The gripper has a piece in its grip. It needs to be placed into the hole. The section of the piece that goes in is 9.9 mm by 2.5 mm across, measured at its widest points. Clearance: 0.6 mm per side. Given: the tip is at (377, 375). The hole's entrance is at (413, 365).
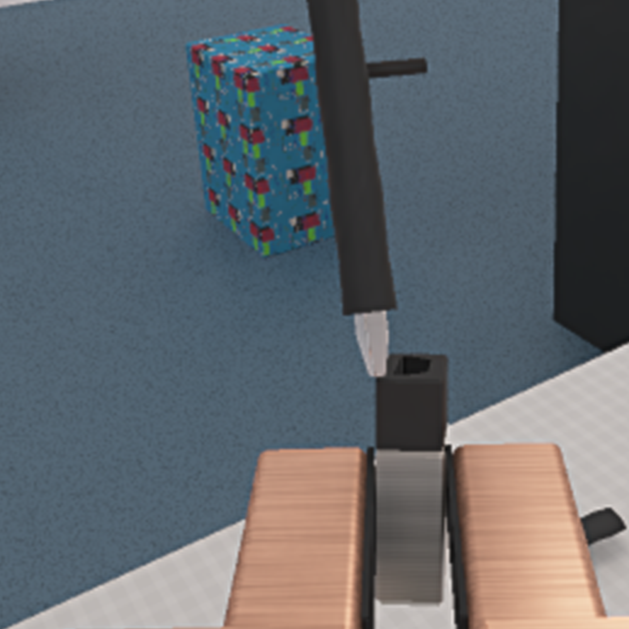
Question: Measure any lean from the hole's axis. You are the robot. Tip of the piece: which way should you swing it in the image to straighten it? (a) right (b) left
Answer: b

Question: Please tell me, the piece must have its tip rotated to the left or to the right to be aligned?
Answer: To the left.

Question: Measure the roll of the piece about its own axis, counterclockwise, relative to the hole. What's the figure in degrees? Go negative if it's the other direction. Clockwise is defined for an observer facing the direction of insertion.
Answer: 13.8

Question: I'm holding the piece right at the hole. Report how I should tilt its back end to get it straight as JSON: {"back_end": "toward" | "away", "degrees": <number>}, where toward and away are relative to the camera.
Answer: {"back_end": "toward", "degrees": 7.9}

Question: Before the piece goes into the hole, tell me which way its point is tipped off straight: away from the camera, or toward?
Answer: Toward

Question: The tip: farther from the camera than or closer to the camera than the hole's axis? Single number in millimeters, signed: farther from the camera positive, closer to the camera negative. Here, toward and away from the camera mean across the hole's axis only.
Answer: -7.8

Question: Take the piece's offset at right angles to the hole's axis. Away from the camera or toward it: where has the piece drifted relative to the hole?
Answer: Toward it
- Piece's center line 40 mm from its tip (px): (333, 9)
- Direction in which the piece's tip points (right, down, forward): [0.12, 0.98, -0.15]
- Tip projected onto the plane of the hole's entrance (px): (377, 380)
